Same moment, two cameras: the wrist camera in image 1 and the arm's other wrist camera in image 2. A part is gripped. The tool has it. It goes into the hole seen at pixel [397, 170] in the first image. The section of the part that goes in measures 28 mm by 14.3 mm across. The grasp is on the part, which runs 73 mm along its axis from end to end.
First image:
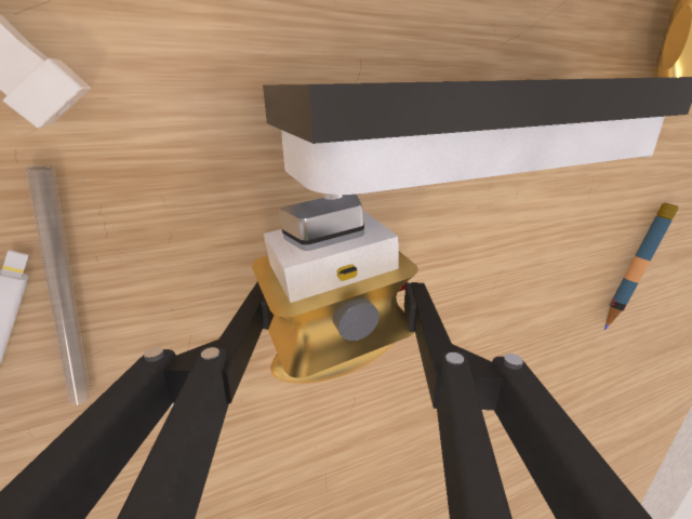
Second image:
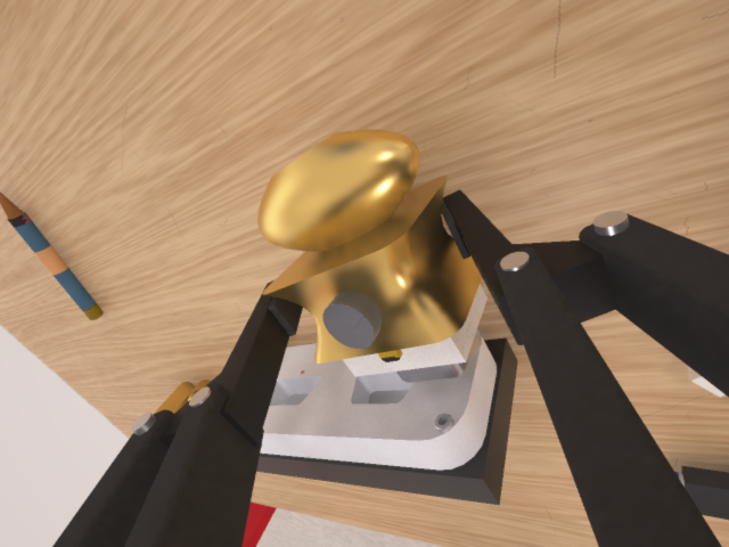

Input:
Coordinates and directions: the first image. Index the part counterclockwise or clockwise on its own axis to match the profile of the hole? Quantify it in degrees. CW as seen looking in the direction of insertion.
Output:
Counterclockwise, 1°
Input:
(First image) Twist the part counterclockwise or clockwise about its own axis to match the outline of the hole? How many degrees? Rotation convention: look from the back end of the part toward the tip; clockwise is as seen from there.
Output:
Counterclockwise, 1°
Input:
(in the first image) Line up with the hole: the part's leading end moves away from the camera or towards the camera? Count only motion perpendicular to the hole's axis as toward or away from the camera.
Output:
Away
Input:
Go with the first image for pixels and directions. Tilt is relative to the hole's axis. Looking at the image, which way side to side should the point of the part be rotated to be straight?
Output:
Right
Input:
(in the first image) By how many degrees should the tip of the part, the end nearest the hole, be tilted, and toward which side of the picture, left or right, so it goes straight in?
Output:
3° to the right
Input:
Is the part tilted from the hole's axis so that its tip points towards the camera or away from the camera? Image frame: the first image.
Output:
Towards
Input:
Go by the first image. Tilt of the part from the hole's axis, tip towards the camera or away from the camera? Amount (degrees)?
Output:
Towards, 5°
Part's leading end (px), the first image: (324, 205)
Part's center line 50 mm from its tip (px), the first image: (338, 324)
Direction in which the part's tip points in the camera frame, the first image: [-0.07, -0.87, -0.49]
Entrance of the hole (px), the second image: (381, 386)
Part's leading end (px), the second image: (437, 363)
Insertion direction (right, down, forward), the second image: [0.49, 0.79, 0.38]
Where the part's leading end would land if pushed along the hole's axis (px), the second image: (448, 382)
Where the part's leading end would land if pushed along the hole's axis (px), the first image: (323, 178)
